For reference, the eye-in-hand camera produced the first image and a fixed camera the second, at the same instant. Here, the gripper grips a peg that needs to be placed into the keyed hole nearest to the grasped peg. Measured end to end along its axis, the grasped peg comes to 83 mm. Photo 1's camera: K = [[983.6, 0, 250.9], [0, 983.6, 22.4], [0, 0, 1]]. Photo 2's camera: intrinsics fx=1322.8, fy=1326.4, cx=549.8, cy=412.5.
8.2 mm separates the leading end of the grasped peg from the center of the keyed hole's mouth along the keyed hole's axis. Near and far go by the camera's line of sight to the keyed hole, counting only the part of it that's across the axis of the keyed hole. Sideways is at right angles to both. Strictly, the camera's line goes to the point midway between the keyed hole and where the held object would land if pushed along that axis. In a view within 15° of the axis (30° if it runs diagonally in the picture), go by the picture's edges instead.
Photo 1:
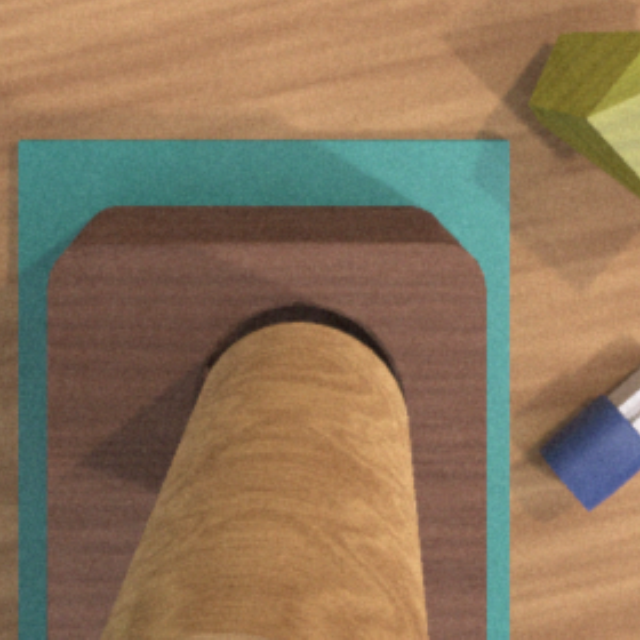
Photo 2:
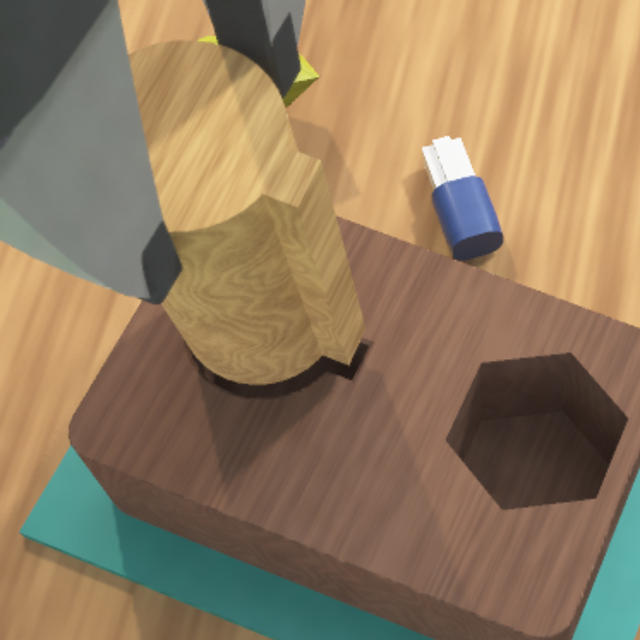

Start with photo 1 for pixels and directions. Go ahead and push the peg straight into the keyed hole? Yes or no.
No. Swing the peg's back end 7 deg right, pivoting on its tip. Then slide it straight in.
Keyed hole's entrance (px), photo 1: (299, 408)
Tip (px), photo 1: (301, 427)
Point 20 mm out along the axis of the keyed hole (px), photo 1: (304, 456)
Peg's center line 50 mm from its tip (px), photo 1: (275, 604)
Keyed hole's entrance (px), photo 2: (266, 325)
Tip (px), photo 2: (261, 308)
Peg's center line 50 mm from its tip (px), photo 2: (218, 216)
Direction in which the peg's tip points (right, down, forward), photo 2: [-0.04, 0.29, 0.96]
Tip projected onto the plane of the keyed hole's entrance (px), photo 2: (266, 325)
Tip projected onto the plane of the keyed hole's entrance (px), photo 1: (299, 408)

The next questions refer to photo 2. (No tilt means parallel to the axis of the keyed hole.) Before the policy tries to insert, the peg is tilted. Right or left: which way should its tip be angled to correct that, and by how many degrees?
Left, 3 degrees

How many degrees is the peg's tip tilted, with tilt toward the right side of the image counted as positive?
3°
